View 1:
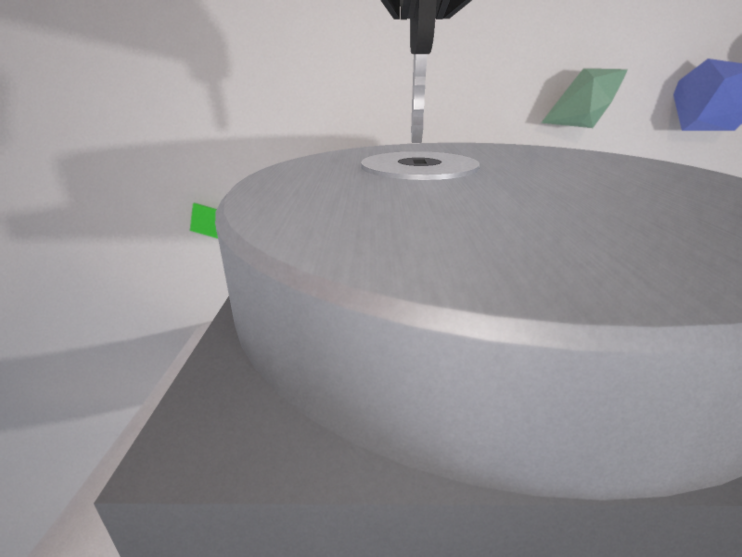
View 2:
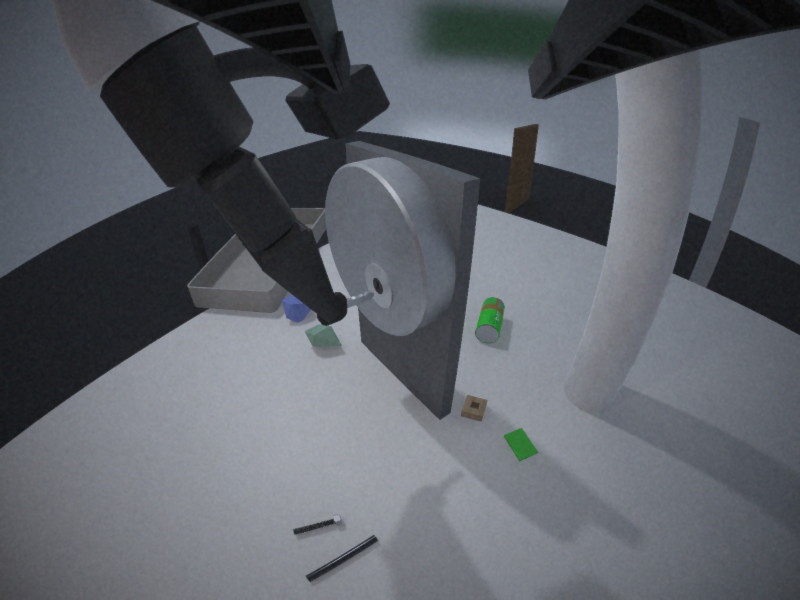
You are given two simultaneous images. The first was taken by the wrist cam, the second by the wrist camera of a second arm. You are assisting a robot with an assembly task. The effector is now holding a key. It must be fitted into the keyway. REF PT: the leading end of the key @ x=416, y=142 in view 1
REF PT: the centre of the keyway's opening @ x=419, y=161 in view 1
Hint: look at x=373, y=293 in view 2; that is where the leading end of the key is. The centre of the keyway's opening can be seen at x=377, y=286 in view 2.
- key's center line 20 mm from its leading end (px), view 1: x=419, y=59
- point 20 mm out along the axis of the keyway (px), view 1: x=423, y=79
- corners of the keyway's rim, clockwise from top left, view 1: x=412, y=159, x=424, y=159, x=427, y=164, x=414, y=164
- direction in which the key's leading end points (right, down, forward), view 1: [0.02, 0.87, 0.50]
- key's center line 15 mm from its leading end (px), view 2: x=354, y=300
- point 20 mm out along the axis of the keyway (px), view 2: x=352, y=296
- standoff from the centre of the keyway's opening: 5 mm
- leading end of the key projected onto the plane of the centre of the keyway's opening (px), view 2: x=378, y=291
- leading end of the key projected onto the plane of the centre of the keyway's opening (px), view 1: x=415, y=159
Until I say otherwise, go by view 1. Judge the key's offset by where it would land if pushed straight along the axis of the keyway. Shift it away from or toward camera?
Toward
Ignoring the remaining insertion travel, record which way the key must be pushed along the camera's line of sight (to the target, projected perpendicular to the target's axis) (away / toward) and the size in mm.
Toward, 4 mm
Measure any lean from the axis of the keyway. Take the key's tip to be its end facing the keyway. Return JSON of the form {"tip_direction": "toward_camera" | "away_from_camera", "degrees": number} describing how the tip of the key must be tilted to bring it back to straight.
{"tip_direction": "toward_camera", "degrees": 3}
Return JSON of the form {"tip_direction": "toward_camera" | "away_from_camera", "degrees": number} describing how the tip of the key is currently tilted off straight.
{"tip_direction": "away_from_camera", "degrees": 3}
